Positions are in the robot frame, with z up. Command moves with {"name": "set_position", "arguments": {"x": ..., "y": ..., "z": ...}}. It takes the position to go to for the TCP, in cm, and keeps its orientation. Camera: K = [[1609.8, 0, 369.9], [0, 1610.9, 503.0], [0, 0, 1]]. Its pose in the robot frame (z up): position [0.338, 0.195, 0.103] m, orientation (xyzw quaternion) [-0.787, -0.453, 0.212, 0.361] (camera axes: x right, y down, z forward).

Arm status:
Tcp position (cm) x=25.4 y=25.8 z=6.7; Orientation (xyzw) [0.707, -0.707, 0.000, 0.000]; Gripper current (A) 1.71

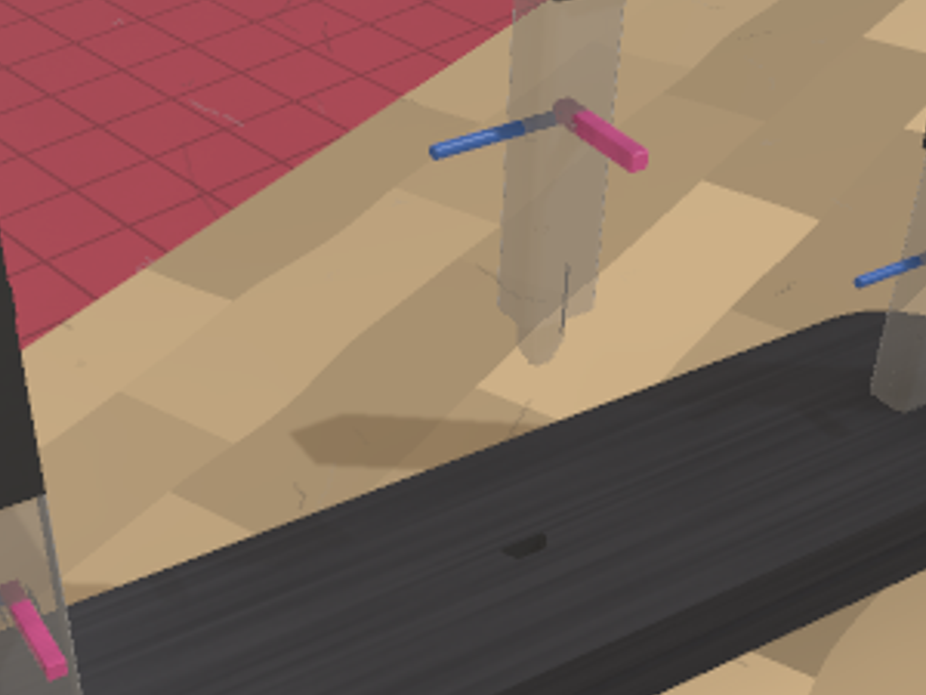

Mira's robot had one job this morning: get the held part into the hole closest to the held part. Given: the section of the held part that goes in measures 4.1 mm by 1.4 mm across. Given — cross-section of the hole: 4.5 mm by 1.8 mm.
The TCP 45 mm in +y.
{"name": "set_position", "arguments": {"x": 25.4, "y": 30.3, "z": 6.7}}

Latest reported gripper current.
1.71 A
